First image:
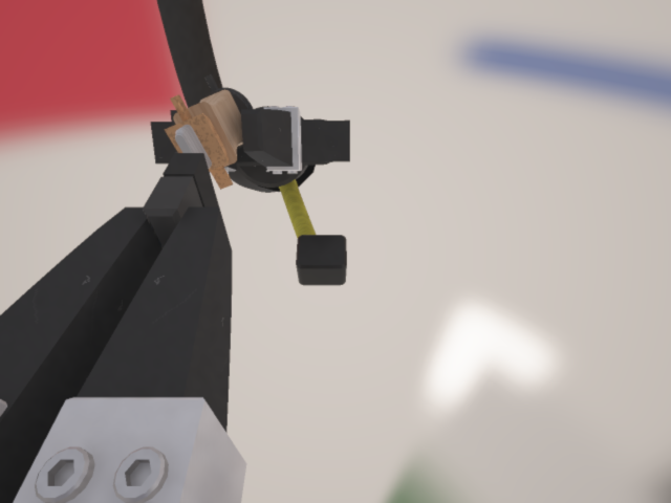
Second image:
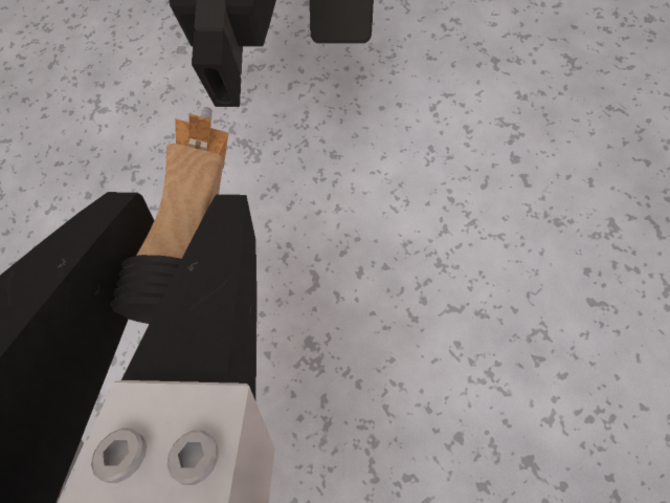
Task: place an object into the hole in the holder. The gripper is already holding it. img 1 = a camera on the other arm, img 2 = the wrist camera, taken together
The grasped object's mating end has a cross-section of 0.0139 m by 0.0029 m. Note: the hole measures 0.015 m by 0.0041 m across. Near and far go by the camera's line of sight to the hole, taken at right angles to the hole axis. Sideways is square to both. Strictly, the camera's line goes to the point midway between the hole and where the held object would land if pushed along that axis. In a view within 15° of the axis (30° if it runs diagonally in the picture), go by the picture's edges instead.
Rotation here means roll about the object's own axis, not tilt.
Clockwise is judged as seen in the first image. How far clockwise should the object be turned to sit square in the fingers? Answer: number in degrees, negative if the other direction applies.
20
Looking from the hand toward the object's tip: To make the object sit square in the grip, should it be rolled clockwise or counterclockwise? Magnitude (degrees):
counterclockwise, 20 deg
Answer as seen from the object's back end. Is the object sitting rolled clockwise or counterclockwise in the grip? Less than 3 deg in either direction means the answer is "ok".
clockwise
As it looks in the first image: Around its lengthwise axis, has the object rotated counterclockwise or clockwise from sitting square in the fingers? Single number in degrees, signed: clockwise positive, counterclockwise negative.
-20
